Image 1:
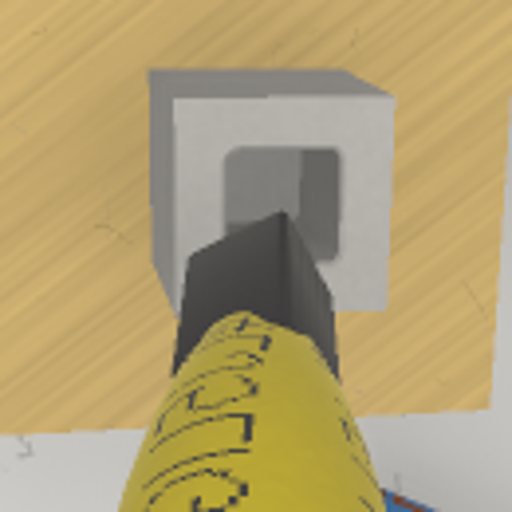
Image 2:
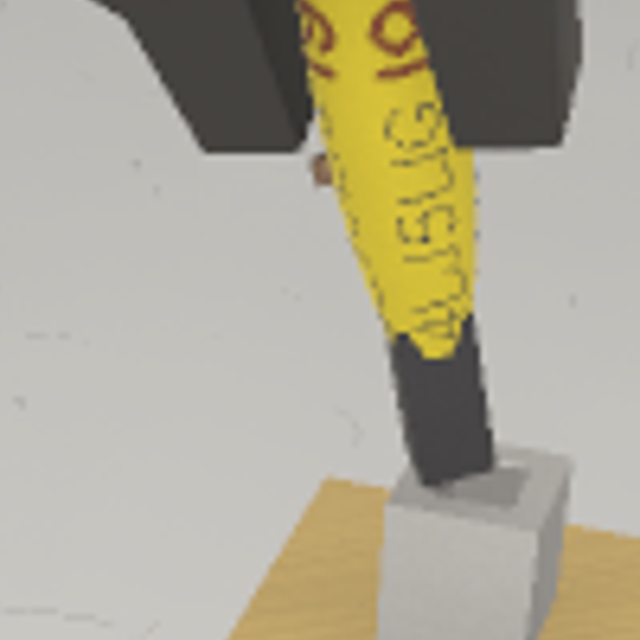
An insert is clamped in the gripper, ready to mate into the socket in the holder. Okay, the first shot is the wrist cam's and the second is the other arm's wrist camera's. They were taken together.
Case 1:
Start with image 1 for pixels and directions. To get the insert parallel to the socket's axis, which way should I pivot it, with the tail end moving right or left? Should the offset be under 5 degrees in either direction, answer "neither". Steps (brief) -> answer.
Tip at (260, 277)
20 mm back along its center line: (257, 426)
If it were straight, that would be at (328, 376)
The difference has a component of 69.8 px left
At about 19.13 px/mm, that's 69.8 / 19.13 = 3.6 mm
Its tail end leans asin(3.6 / 20) = 10° that way, so its tip points right
So: right

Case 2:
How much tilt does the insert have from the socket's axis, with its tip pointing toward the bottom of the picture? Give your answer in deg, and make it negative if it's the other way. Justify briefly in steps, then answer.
Tip at (260, 277)
20 mm back along its center line: (257, 426)
If it were straight, that would be at (328, 376)
The difference has a component of 49.0 px toward the bottom of the picture
At about 18.32 px/mm, that's 49.0 / 18.32 = 2.7 mm
Its tail end leans asin(2.7 / 20) = 8° that way, so its tip points toward the top of the picture
So: -8

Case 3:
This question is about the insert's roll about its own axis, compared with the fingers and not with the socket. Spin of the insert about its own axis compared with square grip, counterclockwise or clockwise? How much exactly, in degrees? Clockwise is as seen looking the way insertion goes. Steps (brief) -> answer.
Across its tip, its midline runs from (211, 301) to (310, 254)
Square in the fingers, that would run from (204, 276) to (316, 279)
So it's rolled about 29° counterclockwise
So: counterclockwise, 29 degrees

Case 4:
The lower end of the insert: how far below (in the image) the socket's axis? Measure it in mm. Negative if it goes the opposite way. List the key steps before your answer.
Tip at (260, 277), socket at (284, 208)
Gap along the axis ≈ 3.8 mm
Pushed straight in, it lands at (250, 263)
Its miss has a component of 53.6 px toward the bottom of the picture
Scale that way ≈ 14.78 px/mm
Offset = 53.6 / 14.78 = 3.6 mm
So: 3.6

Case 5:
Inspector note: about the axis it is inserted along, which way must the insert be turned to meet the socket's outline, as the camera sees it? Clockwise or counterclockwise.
clockwise

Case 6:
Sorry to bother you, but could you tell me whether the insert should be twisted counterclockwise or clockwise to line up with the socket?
Clockwise

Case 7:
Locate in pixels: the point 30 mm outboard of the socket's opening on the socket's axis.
(407, 341)

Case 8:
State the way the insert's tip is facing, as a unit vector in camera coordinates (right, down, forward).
[-0.01, -0.46, 0.89]

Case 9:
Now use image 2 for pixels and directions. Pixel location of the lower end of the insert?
(451, 459)

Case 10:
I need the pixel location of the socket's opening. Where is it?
(481, 479)

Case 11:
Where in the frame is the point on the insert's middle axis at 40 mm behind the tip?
(385, 61)

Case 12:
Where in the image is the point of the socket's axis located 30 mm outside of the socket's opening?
(510, 181)

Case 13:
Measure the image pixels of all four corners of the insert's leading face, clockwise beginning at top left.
(404, 448), (479, 428), (498, 470), (422, 490)

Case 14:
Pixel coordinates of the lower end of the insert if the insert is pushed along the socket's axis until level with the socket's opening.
(447, 494)
